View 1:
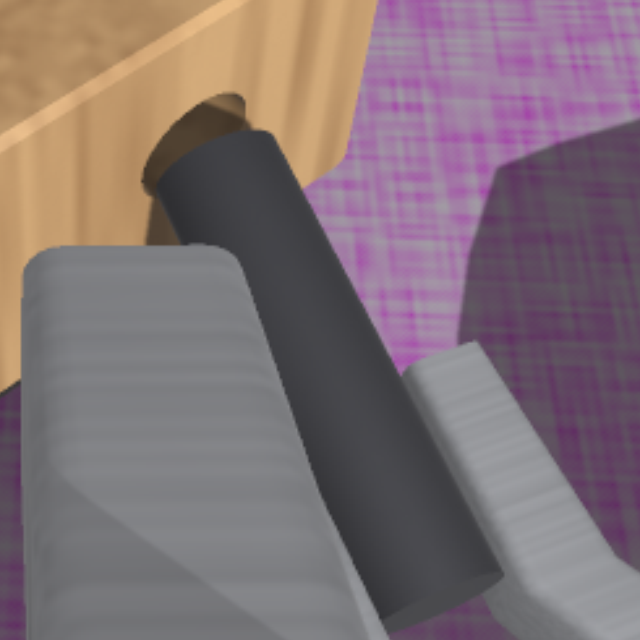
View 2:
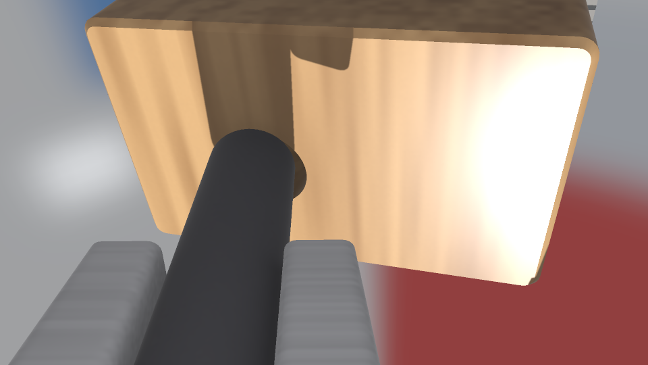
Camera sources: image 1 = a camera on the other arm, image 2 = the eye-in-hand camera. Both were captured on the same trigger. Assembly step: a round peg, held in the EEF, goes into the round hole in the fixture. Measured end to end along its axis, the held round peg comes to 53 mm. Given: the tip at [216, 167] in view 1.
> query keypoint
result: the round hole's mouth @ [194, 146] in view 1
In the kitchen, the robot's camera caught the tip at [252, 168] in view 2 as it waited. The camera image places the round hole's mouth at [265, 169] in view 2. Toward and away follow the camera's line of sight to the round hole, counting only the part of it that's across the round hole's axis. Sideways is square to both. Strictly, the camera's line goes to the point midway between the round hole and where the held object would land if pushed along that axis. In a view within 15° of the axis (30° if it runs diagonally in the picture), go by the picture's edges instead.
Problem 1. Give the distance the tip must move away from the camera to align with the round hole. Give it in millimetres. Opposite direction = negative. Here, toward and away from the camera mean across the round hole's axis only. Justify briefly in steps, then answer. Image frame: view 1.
View 1: tip at [216, 167], round hole at [194, 146]
View 2: tip at [252, 168], round hole at [265, 169]
Let g be the gap along the axis, d the offset away from view 1's camera, and s the offset downward in view 1
s ≈ 0.0 mm
In view 1 it looks 3.5 mm out along the axis: 0.9 g + 0.43 d = 3.5
In view 2 it looks -2.1 mm across the axis (right is positive): -0.85 d + 0.53 s = -2.1
Solving: g = 2.7 mm, d = 2.5 mm
So: -2.5
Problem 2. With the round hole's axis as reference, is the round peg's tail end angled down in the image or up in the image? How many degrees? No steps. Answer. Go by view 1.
18 degrees down
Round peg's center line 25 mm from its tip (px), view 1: [312, 358]
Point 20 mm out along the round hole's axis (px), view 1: [314, 262]
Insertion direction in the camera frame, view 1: [-0.59, -0.61, 0.53]
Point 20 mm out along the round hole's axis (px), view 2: [221, 248]
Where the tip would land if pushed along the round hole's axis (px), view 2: [257, 159]
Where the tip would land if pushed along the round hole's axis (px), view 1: [201, 152]
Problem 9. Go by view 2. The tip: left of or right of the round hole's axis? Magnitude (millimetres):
2.1 mm left
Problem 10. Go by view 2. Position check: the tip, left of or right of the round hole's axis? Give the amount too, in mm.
2.1 mm left
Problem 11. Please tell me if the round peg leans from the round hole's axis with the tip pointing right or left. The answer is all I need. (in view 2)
Left
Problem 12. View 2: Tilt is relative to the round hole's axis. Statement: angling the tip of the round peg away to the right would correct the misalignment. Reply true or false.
true
